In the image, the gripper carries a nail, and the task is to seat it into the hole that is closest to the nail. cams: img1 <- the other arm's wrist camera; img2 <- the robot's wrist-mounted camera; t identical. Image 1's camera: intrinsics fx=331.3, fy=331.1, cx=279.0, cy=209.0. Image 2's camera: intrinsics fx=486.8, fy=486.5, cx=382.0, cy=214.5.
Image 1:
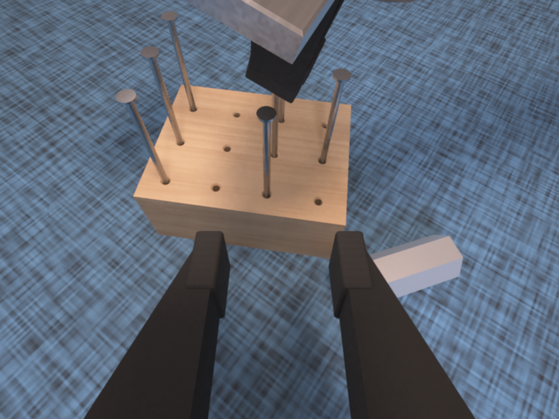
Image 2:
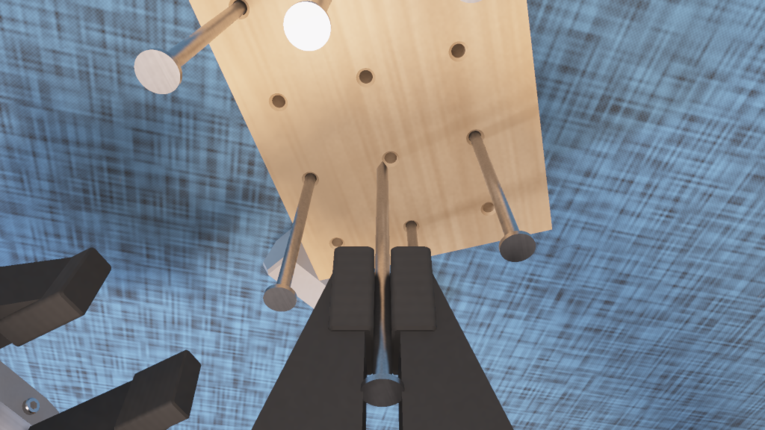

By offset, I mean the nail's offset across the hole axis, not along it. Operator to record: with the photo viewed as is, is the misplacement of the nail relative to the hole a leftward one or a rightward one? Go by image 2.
Leftward
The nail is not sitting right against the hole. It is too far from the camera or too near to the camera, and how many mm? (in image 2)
Too far from the camera, by 0.8 mm.
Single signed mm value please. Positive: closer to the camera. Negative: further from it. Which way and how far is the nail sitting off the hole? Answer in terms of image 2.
-0.8
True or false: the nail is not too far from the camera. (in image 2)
False
